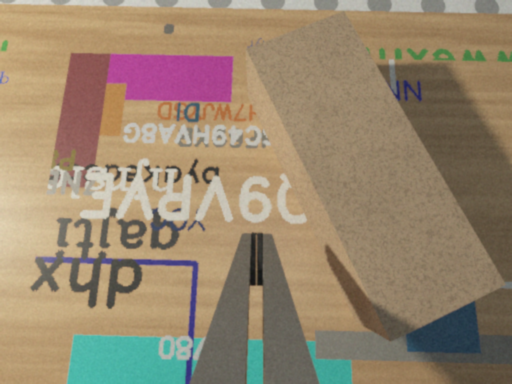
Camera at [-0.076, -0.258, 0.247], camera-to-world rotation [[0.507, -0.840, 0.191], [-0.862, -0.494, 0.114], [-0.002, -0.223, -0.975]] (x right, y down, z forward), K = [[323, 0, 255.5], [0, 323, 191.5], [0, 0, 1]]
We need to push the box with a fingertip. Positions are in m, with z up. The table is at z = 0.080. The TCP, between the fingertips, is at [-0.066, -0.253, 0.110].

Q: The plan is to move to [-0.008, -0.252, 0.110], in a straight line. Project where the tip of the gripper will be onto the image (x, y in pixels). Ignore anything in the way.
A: [319, 127]

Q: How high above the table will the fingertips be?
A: 0.030 m

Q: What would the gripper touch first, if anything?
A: The box

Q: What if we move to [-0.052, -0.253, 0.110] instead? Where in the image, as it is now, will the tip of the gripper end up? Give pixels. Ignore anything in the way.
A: [273, 211]

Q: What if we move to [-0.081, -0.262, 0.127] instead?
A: [258, 285]

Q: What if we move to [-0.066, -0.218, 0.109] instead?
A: [188, 199]

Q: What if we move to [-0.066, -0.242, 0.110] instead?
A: [233, 226]
